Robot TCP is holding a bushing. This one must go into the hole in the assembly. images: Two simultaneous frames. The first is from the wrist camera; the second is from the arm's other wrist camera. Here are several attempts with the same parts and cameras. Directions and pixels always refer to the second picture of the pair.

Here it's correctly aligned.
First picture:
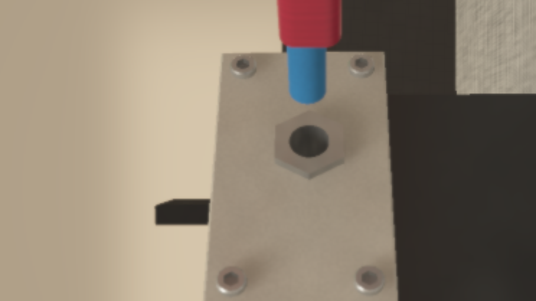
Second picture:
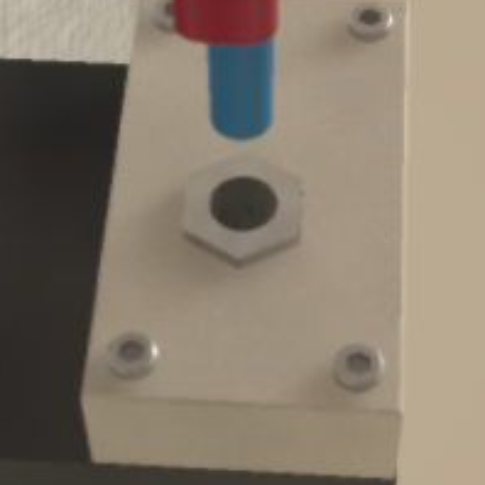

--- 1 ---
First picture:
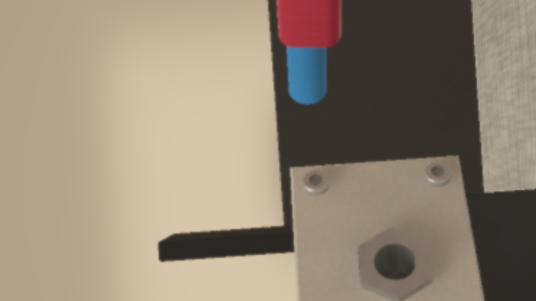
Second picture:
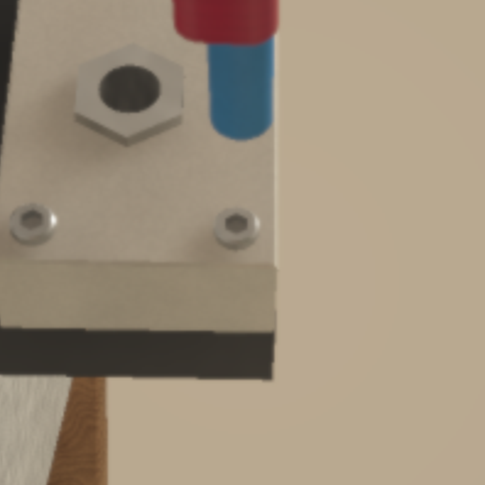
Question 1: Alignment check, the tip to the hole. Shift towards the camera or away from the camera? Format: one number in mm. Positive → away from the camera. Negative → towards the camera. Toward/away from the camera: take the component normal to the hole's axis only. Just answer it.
26.3

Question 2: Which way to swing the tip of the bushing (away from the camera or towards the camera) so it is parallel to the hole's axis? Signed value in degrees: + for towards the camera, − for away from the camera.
-1

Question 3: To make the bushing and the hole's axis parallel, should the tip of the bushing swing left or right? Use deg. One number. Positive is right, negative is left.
-2
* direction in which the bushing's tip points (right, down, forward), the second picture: [0.01, 0.56, 0.83]

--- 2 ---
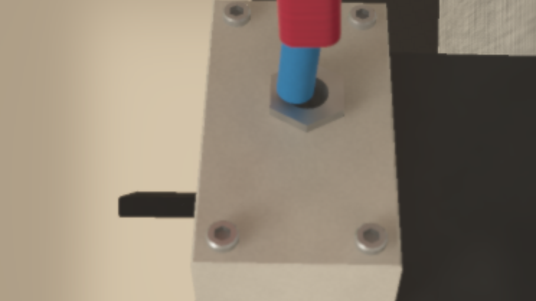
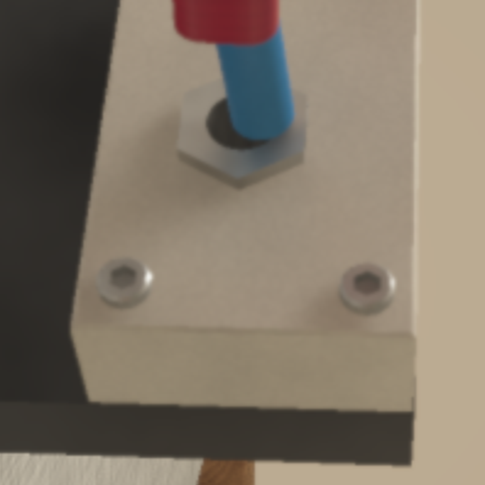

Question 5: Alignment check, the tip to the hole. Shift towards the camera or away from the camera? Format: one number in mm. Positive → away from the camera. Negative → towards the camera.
0.2

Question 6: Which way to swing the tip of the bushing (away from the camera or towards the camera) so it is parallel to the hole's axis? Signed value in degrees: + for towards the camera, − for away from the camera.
0

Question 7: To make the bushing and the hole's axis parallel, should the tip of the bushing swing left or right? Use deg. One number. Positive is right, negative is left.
-4
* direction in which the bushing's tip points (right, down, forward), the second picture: [0.13, 0.56, 0.82]

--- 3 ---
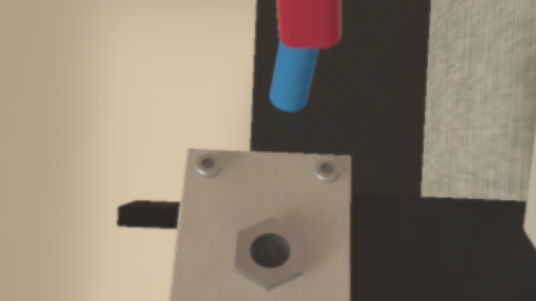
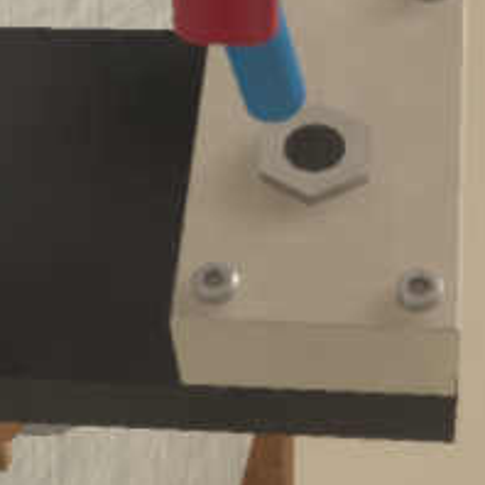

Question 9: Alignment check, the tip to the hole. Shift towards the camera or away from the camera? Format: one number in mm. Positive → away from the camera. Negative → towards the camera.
16.6

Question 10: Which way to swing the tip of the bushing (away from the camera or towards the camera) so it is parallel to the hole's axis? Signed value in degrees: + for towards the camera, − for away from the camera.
6

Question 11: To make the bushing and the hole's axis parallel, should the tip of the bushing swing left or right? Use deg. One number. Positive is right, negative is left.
-8
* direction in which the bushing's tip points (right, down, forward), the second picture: [0.20, 0.46, 0.86]
